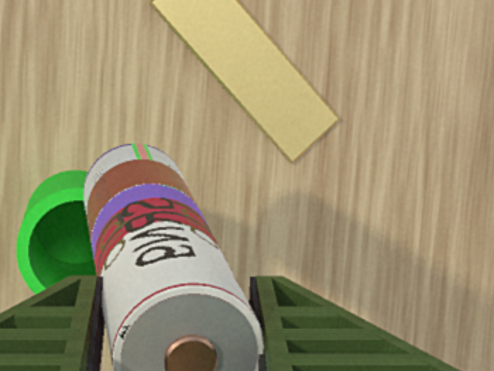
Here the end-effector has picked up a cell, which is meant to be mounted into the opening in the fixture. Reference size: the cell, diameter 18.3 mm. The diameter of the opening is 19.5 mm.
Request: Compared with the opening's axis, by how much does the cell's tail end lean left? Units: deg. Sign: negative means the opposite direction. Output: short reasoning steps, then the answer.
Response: Tip at [133, 191]
50 mm back along its center line: [172, 305]
If it were straight, that would be at [162, 228]
The difference has a component of 10.1 px right
At about 7.55 px/mm, that's 10.1 / 7.55 = 1.3 mm
Its tail end leans asin(1.3 / 50) = 1° that way, so its tip points left
Answer: -1
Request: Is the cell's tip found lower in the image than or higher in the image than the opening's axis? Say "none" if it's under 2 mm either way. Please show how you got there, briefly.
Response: Tip at [133, 191], opening at [79, 250]
Gap along the axis ≈ 8.0 mm
Pushed straight in, it lands at [130, 187]
Its miss has a component of 62.6 px up in the image
Scale that way ≈ 5.2 px/mm
Offset = 62.6 / 5.2 = 12.0 mm
Answer: Higher
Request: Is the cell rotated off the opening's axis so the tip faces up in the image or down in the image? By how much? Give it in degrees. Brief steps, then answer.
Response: Tip at [133, 191]
50 mm back along its center line: [172, 305]
If it were straight, that would be at [162, 228]
The difference has a component of 78.3 px down in the image
At about 7.47 px/mm, that's 78.3 / 7.47 = 10.5 mm
Its tail end leans asin(10.5 / 50) = 12° that way, so its tip points up in the image
Answer: Up, 12°
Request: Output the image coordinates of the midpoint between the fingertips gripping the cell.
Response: [176, 300]
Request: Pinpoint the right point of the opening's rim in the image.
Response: [130, 249]
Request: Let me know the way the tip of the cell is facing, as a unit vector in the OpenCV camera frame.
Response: [-0.14, -0.35, 0.92]
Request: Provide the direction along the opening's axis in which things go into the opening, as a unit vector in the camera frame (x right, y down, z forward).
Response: [-0.12, -0.15, 0.98]
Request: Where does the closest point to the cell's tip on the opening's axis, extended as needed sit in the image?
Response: [80, 257]
